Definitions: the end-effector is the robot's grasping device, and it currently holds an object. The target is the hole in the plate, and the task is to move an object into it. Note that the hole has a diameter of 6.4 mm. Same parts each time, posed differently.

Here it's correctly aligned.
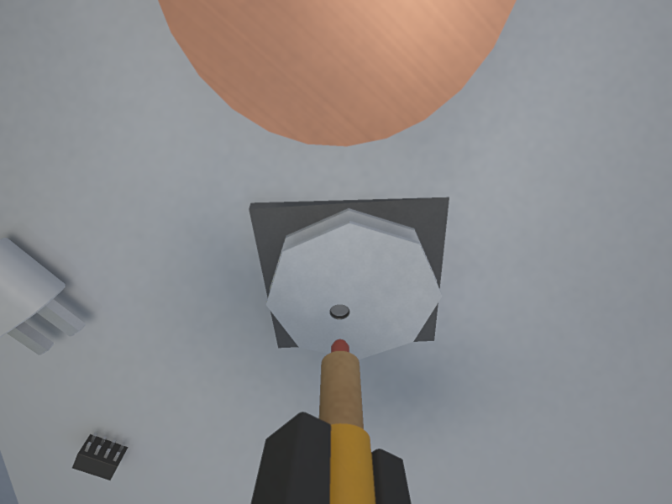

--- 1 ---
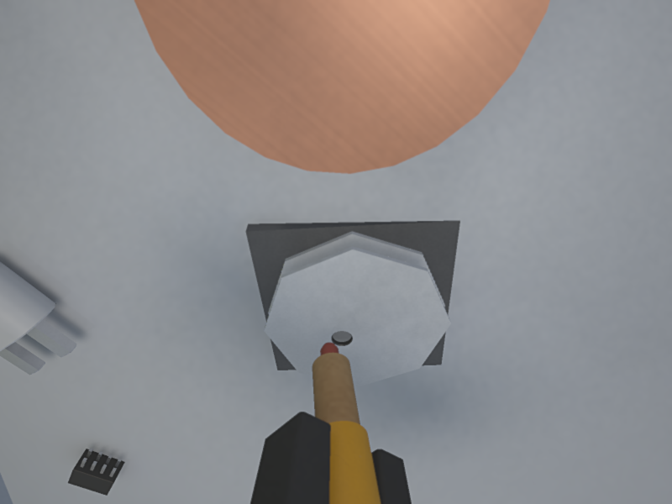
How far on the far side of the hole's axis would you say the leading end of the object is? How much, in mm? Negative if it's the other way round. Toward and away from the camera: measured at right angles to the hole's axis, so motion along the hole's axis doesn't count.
-1
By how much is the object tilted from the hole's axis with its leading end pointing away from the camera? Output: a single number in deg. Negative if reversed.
+4
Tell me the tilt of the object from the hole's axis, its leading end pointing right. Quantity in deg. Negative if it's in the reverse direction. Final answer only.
-6
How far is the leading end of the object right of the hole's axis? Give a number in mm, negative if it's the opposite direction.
-4
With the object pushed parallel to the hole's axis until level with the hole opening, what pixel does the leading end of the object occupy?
[329, 336]

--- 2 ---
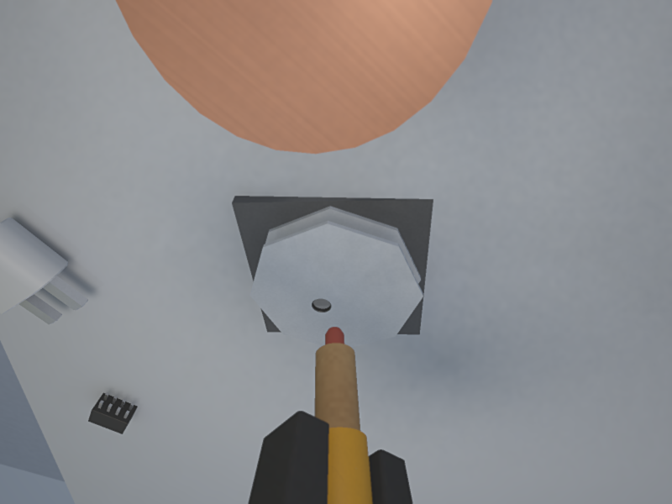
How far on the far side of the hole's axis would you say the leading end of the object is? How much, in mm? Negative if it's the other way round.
-8
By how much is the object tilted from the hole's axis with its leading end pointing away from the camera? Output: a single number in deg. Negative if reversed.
-4
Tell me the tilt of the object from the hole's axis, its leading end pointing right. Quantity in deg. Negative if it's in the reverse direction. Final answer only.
-6
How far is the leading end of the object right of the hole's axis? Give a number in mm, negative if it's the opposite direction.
+5
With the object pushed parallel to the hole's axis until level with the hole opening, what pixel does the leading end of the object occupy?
[338, 290]

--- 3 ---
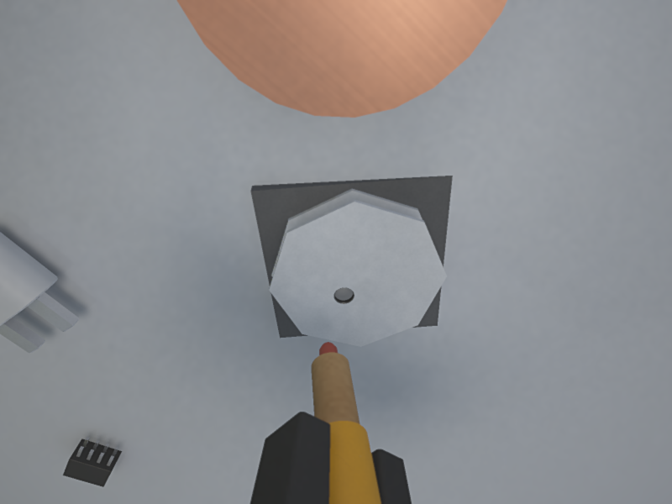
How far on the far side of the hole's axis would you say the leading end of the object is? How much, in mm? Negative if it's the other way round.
+7
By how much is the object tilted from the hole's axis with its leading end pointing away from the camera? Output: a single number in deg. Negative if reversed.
+2
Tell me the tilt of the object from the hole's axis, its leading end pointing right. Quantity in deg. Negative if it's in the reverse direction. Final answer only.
-4
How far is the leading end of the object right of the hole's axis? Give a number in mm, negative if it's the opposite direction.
-6
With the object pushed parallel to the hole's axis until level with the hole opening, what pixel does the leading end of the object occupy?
[326, 313]

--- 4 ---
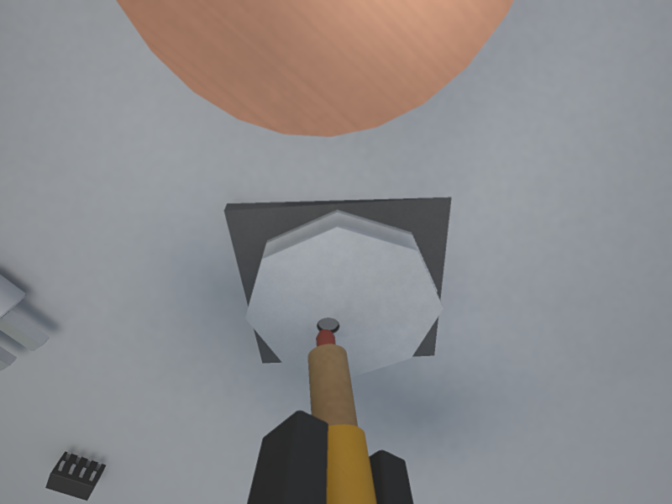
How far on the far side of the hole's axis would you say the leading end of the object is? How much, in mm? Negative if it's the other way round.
+1
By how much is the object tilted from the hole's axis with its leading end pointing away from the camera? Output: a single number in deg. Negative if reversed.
-7
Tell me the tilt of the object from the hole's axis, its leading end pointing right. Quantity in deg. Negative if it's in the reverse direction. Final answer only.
-6
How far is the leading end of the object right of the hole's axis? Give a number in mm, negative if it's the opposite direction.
-1
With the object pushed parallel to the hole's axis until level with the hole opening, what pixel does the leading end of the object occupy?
[325, 328]

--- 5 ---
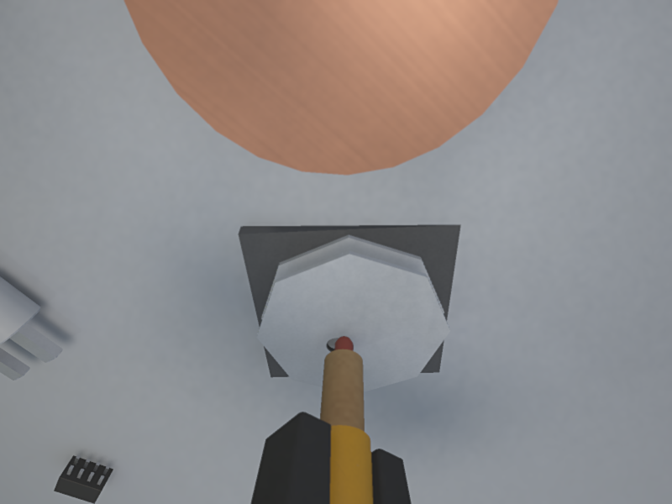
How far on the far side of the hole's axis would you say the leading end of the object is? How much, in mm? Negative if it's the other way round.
-3
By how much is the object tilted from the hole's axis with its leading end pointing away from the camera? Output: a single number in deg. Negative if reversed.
-2
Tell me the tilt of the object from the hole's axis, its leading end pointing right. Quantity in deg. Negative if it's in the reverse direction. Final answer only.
+2
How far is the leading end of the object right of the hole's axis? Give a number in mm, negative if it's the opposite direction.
+2
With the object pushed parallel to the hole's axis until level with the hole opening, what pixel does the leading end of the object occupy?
[344, 339]
